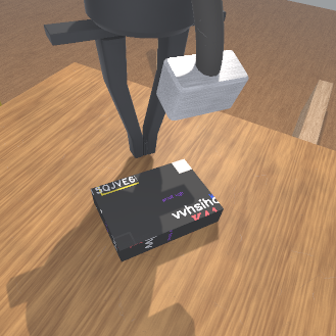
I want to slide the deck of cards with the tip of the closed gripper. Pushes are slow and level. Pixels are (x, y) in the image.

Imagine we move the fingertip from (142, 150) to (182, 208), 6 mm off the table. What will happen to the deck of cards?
It slides, and turns clockwise by about 30° (seen from above).
